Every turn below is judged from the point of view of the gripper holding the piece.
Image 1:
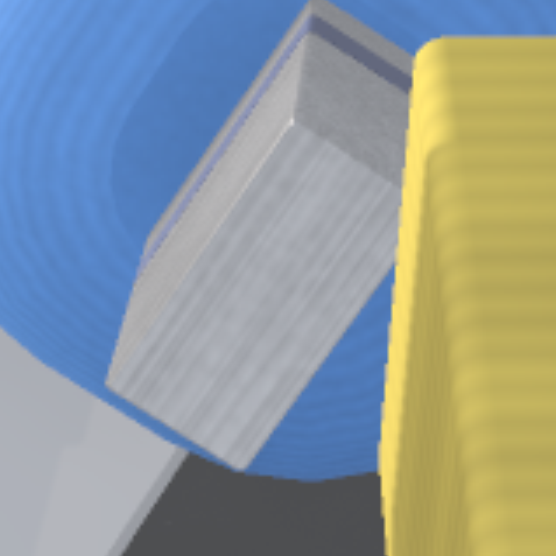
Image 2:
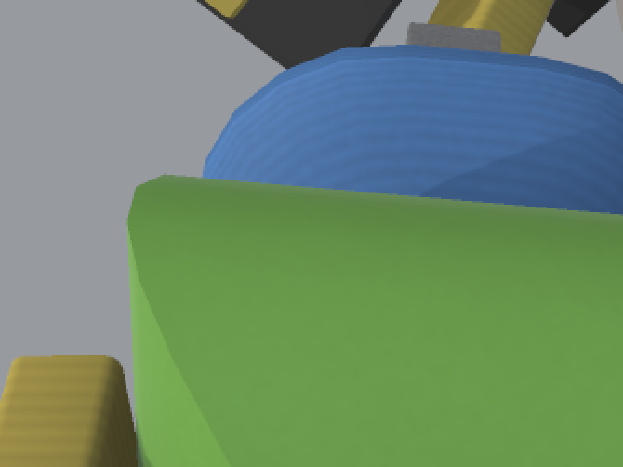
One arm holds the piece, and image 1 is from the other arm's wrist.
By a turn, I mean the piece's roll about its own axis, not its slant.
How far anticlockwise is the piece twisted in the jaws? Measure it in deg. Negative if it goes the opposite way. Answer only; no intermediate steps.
-6.1
